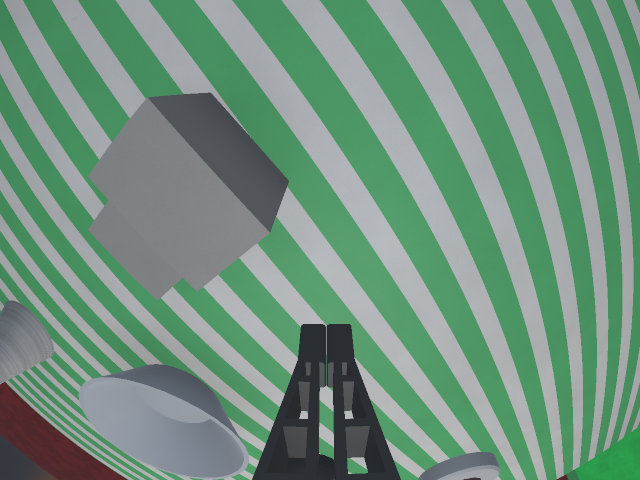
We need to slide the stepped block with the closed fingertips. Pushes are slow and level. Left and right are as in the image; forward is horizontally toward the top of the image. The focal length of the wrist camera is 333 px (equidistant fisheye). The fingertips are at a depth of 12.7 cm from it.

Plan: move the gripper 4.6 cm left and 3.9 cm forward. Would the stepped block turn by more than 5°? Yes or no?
No
